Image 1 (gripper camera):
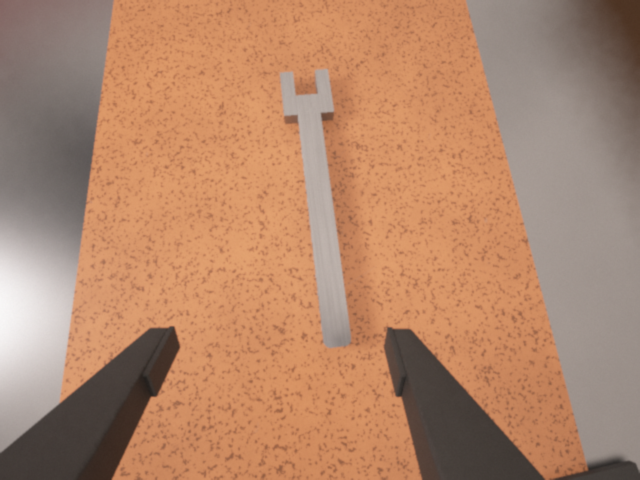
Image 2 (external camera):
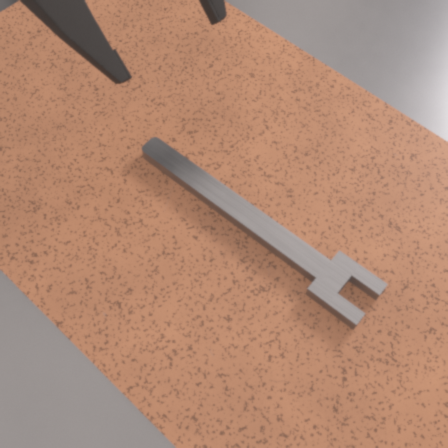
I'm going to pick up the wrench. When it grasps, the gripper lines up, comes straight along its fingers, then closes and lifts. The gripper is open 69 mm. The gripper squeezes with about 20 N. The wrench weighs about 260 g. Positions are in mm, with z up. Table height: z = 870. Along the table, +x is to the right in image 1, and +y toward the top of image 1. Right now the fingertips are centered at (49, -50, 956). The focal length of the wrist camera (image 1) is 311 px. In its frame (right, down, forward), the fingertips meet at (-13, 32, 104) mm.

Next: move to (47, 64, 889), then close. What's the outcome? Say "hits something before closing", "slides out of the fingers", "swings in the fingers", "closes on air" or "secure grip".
closes on air

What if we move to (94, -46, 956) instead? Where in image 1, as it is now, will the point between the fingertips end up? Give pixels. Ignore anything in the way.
(416, 324)

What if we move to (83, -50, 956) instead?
(384, 336)
